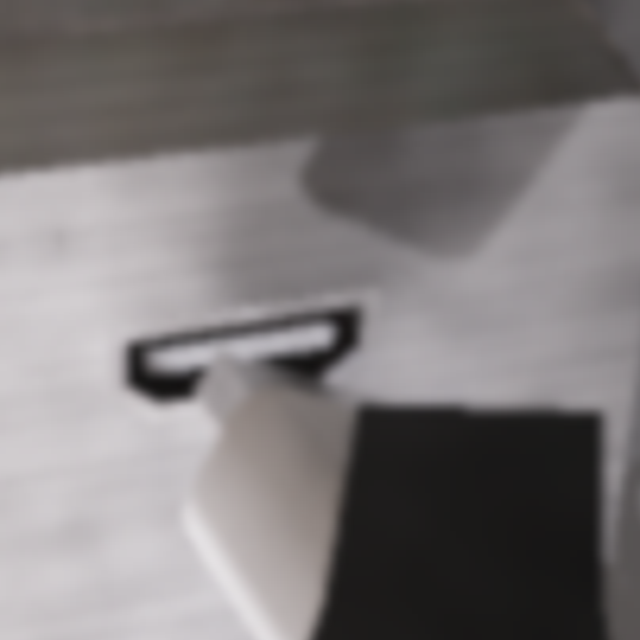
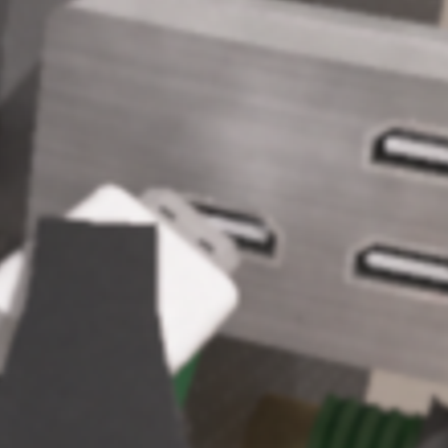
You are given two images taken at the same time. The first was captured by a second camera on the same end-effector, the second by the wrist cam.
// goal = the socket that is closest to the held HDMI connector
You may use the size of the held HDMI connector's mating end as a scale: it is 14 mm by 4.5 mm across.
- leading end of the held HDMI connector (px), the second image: (194, 226)
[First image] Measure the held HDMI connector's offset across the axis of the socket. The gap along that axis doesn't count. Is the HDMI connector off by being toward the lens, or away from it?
Away from the lens, 1.8 mm.
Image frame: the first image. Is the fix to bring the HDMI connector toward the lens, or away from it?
Toward the lens, 1.8 mm.
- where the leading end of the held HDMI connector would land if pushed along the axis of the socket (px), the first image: (277, 366)
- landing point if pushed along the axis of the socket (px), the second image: (206, 215)
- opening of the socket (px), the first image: (244, 356)
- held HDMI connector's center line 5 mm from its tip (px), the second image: (175, 244)
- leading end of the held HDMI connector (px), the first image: (296, 413)
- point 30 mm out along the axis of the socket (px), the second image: (127, 316)
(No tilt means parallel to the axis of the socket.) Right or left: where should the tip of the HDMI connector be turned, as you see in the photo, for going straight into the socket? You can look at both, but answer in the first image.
right
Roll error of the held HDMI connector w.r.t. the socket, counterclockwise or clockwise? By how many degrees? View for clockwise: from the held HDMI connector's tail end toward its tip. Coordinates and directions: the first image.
28° clockwise
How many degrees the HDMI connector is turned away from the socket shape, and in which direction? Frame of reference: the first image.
28° clockwise
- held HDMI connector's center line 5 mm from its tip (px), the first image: (329, 455)
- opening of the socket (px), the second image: (221, 227)
